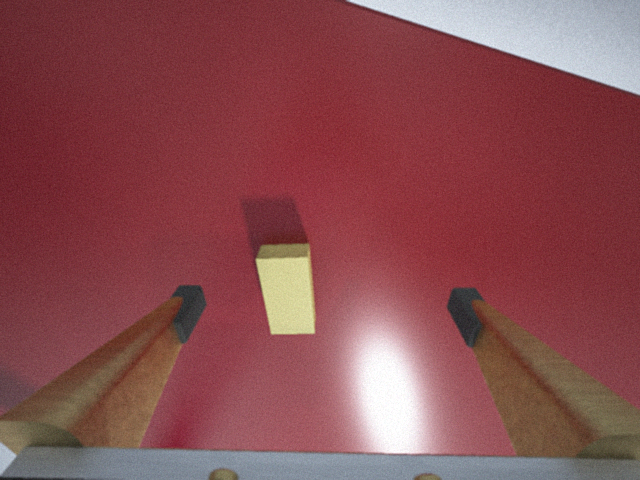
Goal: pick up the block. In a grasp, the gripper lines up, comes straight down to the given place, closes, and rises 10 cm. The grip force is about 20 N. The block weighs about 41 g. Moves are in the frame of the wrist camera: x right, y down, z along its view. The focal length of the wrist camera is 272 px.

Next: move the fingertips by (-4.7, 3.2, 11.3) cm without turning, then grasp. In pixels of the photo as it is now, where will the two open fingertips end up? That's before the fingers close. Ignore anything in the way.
(206, 307) and (319, 308)

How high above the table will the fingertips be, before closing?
1.3 cm

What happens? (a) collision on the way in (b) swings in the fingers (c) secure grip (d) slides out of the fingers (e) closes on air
c

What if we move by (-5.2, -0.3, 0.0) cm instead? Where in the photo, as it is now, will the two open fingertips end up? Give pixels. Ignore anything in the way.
(61, 285) and (302, 287)

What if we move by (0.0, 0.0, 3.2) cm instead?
(233, 281) and (416, 283)

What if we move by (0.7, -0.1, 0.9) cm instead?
(232, 287) and (456, 289)

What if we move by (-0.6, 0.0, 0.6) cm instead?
(196, 291) and (424, 293)

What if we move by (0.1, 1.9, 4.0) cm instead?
(240, 315) and (413, 317)

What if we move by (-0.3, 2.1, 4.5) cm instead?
(234, 318) and (401, 320)
